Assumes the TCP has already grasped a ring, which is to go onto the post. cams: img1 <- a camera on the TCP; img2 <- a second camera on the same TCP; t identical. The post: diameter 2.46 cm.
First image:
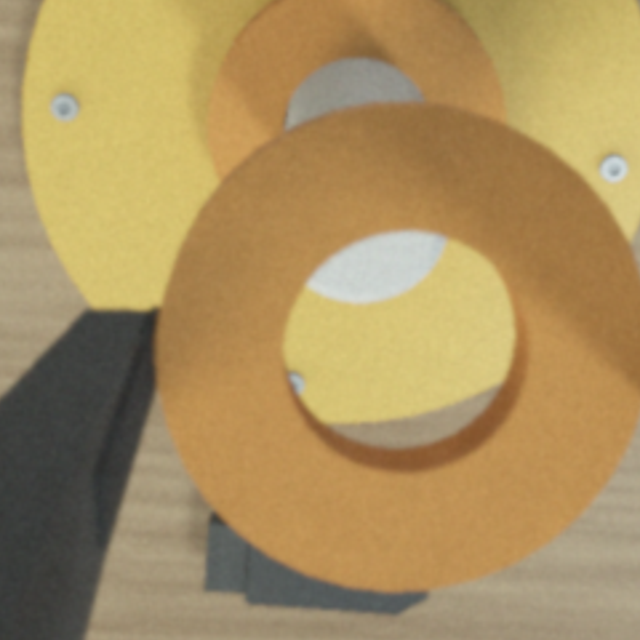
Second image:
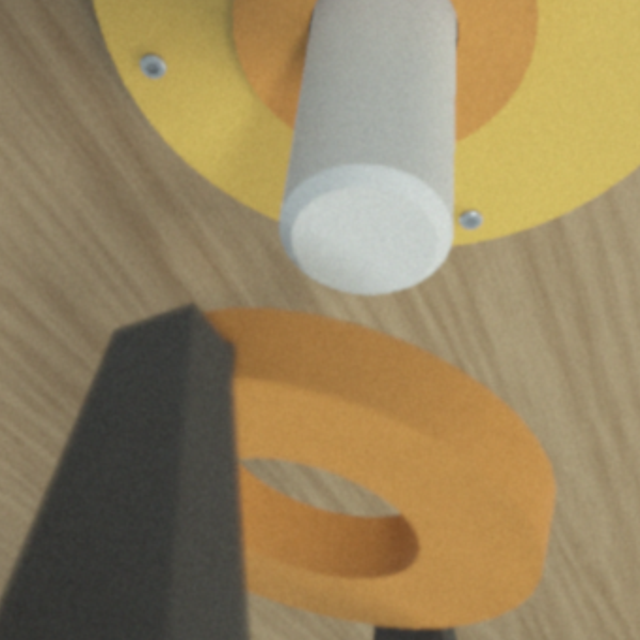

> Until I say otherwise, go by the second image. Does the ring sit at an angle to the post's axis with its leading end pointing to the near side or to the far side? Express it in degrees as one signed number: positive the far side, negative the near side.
-2

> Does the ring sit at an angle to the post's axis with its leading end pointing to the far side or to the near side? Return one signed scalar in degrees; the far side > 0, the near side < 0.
-2

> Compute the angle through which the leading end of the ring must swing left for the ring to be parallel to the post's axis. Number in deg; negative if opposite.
11

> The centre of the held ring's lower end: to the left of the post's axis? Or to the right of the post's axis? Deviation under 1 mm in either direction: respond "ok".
Left

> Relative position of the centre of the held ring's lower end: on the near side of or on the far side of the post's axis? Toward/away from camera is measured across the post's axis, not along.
Near side

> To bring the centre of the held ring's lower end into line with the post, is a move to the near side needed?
No
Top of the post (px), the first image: (360, 224)
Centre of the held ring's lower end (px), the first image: (399, 335)
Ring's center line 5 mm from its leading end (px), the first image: (403, 346)
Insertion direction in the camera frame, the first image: [-0.02, -0.31, 0.95]
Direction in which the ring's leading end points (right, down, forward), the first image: [-0.07, -0.13, 0.99]
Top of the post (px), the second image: (364, 243)
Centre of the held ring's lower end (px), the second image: (327, 458)
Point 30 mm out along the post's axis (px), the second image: (348, 417)
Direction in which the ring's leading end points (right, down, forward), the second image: [0.28, -0.81, 0.52]
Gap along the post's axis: 38.3 mm
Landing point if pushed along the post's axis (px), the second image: (351, 225)
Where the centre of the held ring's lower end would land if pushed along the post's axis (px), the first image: (388, 223)

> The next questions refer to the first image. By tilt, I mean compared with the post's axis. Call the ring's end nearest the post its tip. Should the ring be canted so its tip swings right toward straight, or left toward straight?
Right

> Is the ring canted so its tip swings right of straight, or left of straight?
Left

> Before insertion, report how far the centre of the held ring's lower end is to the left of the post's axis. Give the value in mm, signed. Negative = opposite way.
-3.8
